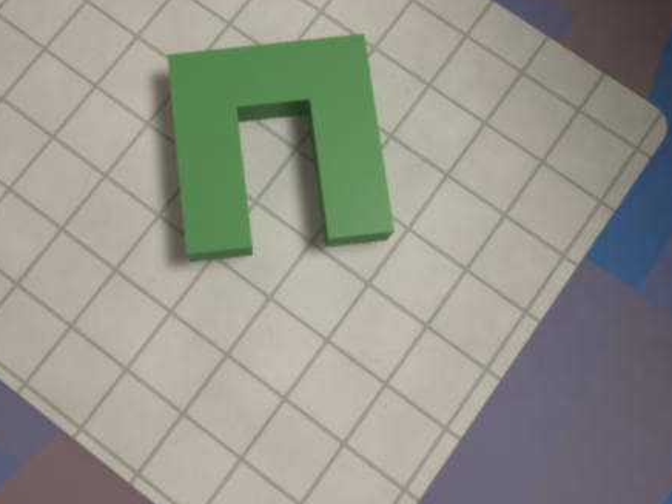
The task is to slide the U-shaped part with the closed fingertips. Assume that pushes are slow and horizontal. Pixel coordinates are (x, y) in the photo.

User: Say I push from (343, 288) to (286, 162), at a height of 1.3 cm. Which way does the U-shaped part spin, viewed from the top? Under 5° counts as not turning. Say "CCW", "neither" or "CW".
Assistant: neither
